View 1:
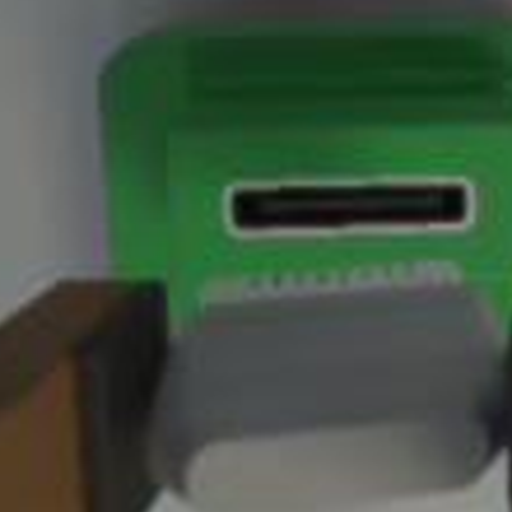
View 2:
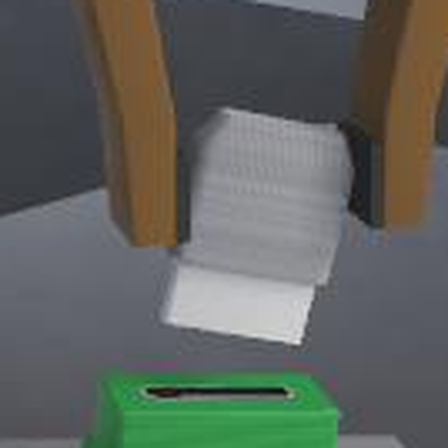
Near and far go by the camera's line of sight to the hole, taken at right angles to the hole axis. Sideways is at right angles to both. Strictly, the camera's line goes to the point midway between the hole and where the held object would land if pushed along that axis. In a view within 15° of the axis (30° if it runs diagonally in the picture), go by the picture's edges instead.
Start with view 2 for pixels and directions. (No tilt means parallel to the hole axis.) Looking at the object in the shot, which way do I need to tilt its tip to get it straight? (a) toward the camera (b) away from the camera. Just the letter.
b
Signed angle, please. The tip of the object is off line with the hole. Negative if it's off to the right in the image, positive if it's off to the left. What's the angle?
8.4°
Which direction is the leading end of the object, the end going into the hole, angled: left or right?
left
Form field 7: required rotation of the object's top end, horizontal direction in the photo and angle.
Left, 8.4°
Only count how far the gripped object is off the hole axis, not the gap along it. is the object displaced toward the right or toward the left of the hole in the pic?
toward the right
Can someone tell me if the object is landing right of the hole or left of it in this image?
It's landing right of it.
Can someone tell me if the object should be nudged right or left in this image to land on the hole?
It should be nudged left.
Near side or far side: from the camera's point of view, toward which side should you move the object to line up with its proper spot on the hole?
Far side
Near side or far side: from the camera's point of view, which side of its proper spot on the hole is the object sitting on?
Near side
